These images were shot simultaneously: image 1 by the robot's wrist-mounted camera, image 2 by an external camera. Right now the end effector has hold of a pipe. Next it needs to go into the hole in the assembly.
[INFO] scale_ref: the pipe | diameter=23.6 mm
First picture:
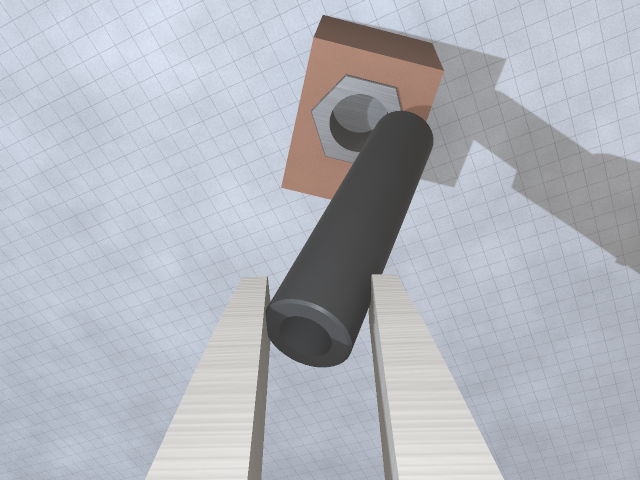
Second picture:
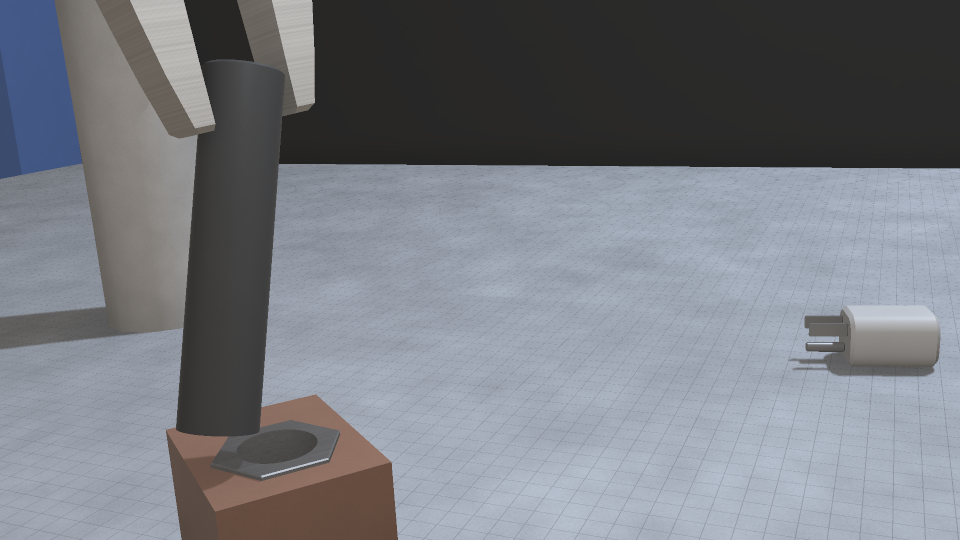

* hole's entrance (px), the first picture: (359,123)
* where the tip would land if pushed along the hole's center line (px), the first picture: (401,129)
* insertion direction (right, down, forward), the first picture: [0.08, -0.52, 0.85]
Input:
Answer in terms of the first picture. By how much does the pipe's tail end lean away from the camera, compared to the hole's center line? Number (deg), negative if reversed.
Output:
5
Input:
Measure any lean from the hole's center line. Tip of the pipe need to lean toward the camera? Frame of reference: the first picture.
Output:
No
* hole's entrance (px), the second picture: (277,445)
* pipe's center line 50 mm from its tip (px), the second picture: (230,258)
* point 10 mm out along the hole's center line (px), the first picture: (358,132)
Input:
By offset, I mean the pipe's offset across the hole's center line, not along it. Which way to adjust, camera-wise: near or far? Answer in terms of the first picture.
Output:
Near.
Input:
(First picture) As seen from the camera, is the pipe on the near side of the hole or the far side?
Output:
far
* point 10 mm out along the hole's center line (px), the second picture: (273,415)
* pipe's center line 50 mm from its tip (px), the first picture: (367,210)
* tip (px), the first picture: (403,139)
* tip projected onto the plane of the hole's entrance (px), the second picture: (222,462)
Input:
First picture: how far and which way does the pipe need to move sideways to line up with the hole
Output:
16.8 mm left
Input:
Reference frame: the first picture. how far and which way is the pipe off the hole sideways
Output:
16.8 mm right
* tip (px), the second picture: (218,429)
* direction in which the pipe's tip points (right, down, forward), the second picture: [-0.07, 1.00, -0.02]
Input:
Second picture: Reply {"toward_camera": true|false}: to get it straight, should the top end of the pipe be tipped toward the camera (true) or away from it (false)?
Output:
{"toward_camera": true}
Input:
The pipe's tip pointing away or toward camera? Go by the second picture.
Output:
toward
